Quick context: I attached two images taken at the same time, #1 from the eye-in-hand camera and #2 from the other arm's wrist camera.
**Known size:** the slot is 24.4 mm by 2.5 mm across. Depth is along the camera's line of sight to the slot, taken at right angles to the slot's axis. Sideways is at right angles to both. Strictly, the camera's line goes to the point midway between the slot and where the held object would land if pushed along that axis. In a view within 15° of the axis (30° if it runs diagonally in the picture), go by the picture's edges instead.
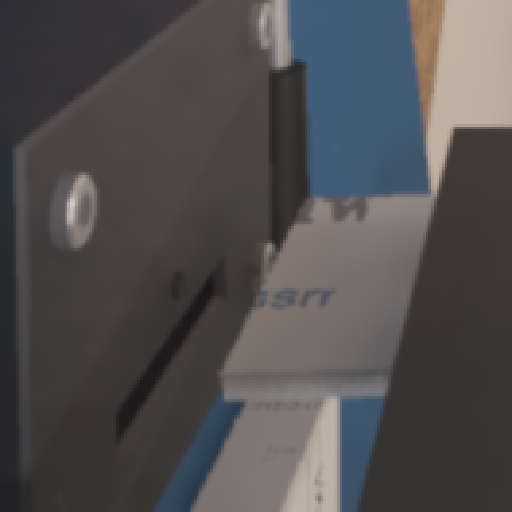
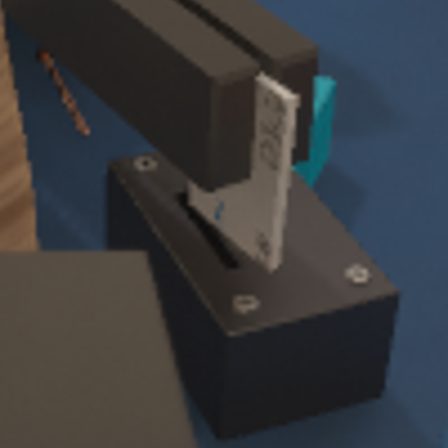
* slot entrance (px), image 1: (177, 350)
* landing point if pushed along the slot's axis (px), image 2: (231, 255)
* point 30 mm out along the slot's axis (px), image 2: (215, 79)
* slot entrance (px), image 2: (206, 226)
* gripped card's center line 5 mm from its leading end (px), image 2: (235, 211)
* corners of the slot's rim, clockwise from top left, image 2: (173, 191), (185, 188), (242, 264), (229, 267)
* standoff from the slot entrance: 4 mm
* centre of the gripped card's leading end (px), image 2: (232, 236)
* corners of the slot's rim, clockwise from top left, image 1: (223, 264), (223, 295), (119, 458), (119, 420)
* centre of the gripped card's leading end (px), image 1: (266, 289)
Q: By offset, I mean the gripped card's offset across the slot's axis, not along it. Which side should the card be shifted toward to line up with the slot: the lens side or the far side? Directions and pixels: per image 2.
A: the far side
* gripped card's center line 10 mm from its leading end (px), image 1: (394, 285)
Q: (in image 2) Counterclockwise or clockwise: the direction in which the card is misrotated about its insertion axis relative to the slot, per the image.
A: counterclockwise
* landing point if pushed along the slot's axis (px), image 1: (213, 289)
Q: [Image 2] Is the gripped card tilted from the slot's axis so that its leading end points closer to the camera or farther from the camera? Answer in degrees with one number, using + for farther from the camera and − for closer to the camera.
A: -4
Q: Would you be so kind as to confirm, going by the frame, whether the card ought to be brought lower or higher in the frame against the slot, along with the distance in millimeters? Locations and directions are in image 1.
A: Lower, 4 mm
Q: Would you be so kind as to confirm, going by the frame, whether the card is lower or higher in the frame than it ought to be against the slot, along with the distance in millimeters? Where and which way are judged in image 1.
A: Higher, 4 mm
